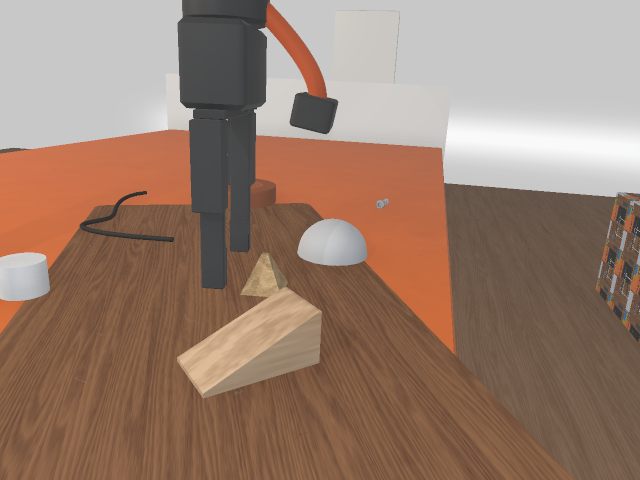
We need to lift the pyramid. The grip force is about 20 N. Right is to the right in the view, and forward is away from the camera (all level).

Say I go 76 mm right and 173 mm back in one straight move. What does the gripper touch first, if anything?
The pyramid
